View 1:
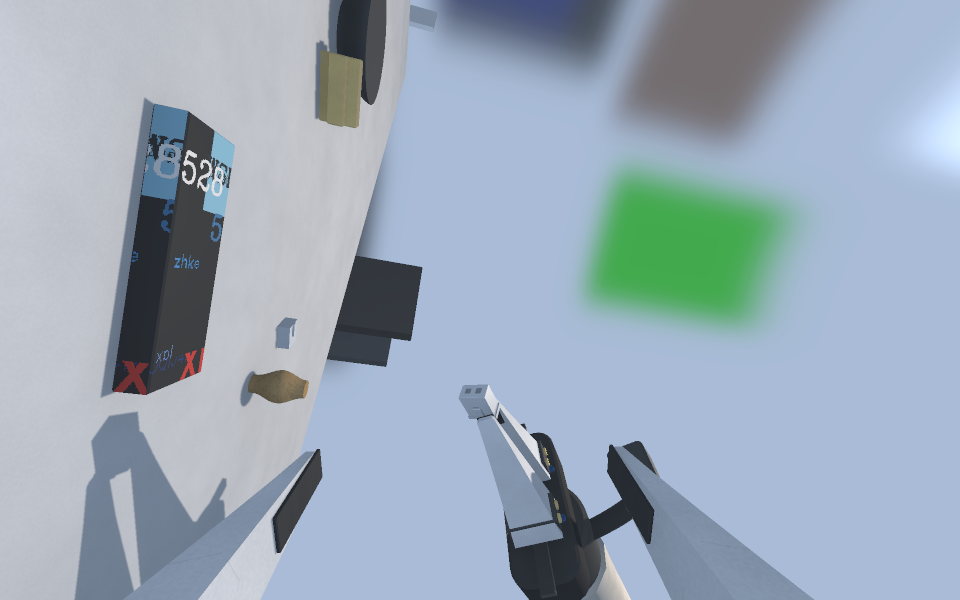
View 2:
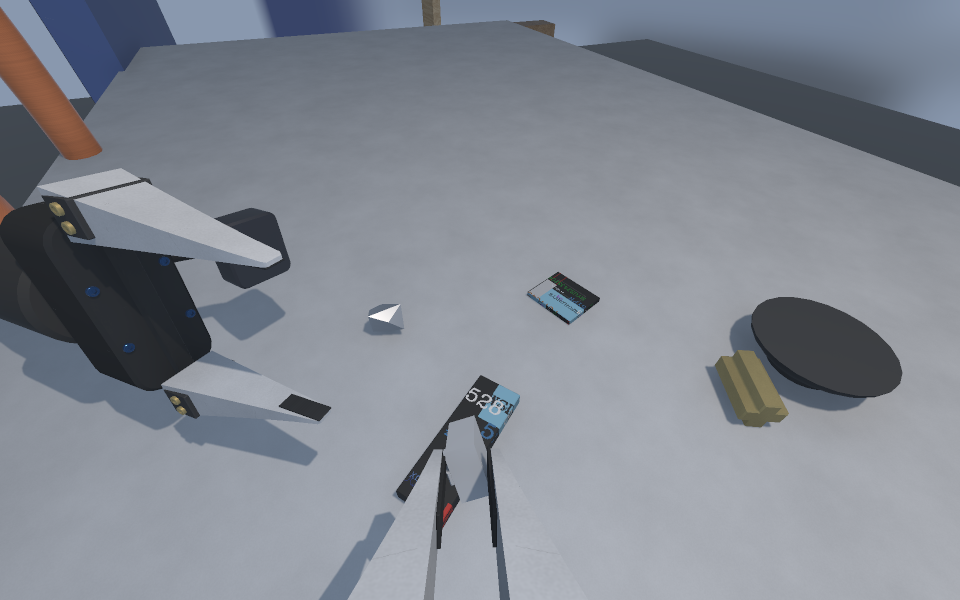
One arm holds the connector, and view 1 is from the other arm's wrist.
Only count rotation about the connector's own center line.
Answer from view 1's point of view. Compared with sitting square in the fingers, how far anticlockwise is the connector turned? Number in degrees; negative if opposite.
-18
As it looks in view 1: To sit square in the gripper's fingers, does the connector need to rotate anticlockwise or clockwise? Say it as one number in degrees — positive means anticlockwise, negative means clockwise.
18
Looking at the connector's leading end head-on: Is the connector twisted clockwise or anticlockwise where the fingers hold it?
Clockwise
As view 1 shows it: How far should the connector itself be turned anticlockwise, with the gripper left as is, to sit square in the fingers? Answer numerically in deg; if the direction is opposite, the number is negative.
18
